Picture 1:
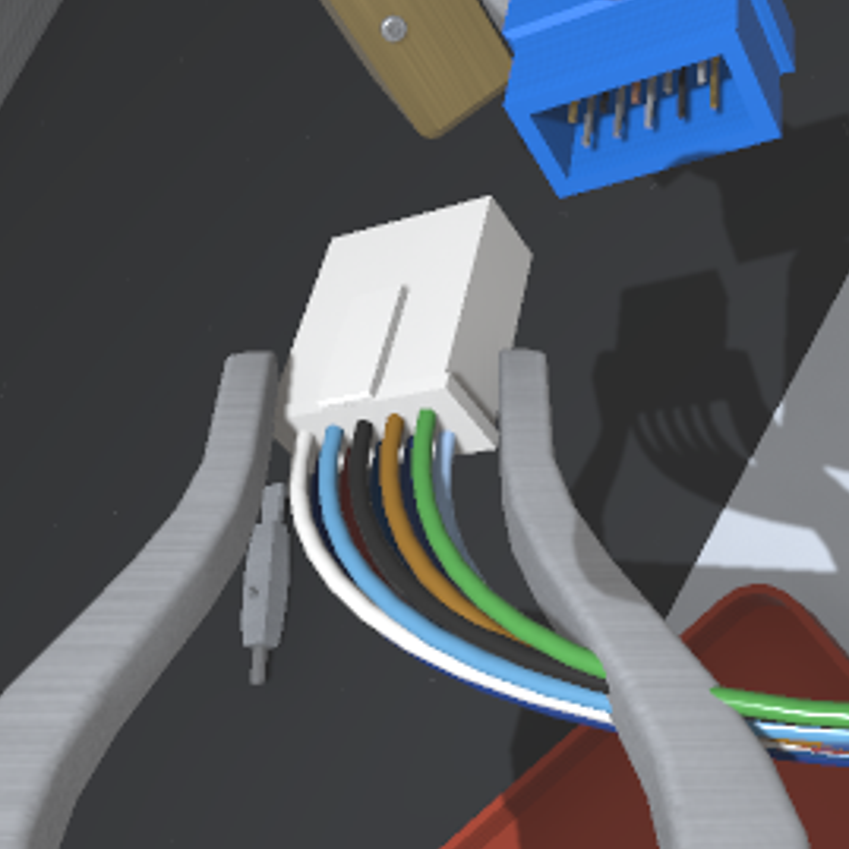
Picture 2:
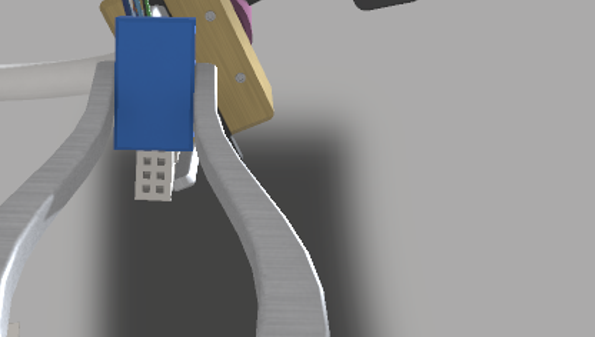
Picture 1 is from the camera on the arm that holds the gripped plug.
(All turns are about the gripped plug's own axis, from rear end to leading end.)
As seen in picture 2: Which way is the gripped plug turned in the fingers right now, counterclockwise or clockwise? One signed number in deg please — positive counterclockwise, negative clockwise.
-29
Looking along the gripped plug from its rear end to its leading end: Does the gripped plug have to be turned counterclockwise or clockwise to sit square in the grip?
clockwise
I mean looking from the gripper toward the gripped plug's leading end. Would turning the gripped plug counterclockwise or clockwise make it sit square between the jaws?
clockwise
